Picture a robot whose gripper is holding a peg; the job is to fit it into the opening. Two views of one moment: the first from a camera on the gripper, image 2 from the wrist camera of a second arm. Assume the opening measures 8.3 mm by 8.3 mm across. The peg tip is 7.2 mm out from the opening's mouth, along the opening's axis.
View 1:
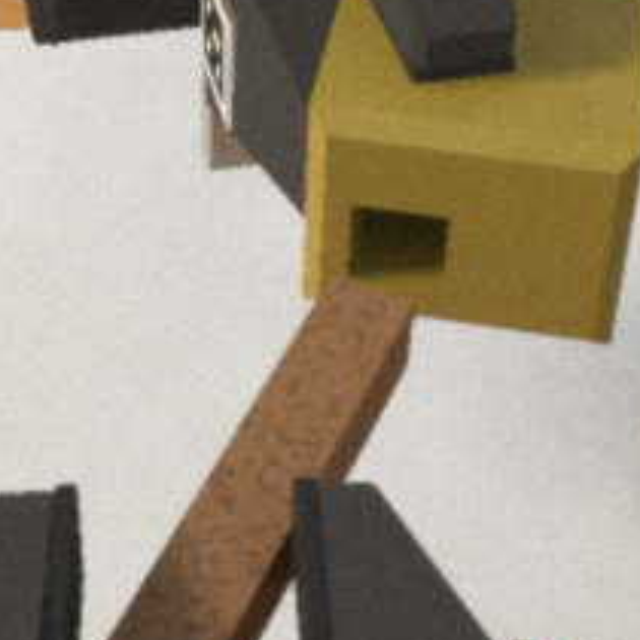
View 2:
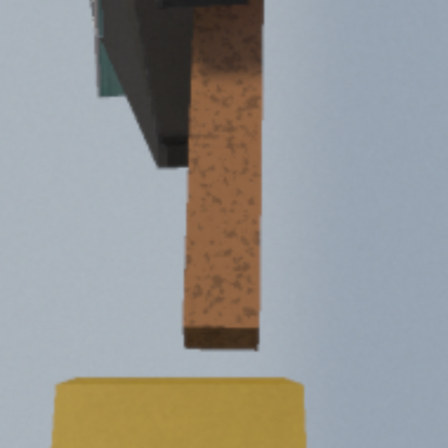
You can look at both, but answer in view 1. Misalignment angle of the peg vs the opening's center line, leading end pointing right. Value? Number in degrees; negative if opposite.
13
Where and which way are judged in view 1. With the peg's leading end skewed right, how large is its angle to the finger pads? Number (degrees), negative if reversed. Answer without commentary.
27
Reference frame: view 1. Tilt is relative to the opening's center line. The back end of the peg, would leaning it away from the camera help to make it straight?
No
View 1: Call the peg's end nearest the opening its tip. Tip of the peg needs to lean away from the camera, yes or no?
Yes
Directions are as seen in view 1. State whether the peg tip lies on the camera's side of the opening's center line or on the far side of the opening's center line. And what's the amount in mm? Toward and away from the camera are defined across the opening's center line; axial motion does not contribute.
2 mm to the far side
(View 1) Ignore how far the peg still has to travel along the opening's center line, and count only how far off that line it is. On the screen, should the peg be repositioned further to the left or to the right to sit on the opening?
It should be repositioned further to the right.
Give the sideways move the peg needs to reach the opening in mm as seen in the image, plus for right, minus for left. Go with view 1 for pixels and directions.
+1 mm
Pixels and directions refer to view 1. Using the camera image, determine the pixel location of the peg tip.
[370, 320]
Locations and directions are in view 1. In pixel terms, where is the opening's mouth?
[397, 249]
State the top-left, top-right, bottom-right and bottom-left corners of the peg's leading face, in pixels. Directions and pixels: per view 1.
[332, 274], [415, 302], [408, 364], [327, 337]
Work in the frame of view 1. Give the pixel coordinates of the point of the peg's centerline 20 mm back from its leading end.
[271, 492]
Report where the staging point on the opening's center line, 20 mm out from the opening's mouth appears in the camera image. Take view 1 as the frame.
[362, 417]
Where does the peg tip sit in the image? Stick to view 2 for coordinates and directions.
[221, 338]
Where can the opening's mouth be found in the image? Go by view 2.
[201, 411]
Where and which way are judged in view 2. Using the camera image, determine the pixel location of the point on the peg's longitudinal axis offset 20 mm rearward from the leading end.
[225, 151]
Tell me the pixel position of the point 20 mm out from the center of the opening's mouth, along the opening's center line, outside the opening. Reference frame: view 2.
[201, 236]
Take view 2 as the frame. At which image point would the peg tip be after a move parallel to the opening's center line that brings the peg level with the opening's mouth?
[221, 405]
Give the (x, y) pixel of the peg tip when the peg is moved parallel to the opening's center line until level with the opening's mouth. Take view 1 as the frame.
[382, 263]
